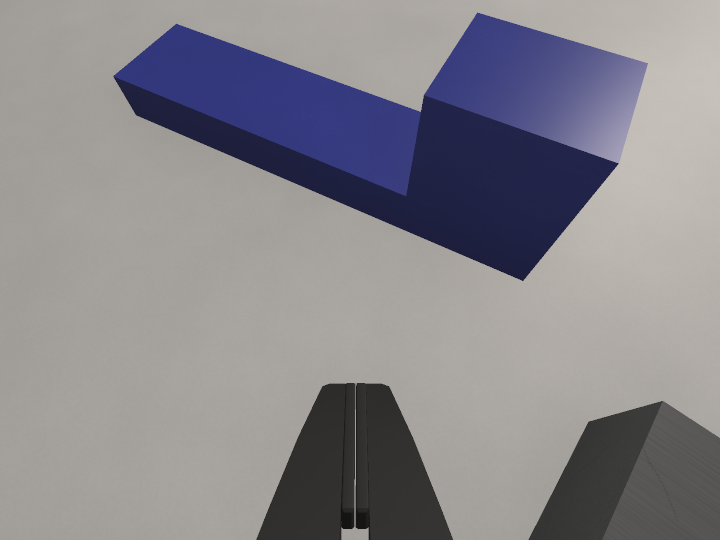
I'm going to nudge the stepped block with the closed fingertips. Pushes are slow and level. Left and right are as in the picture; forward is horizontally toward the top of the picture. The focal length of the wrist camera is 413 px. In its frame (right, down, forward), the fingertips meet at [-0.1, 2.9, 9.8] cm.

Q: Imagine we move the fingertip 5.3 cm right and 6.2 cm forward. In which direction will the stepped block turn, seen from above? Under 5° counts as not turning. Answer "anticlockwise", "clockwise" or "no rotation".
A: anticlockwise

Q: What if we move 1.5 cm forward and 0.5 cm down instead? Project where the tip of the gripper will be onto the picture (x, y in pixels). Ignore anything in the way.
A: [356, 338]
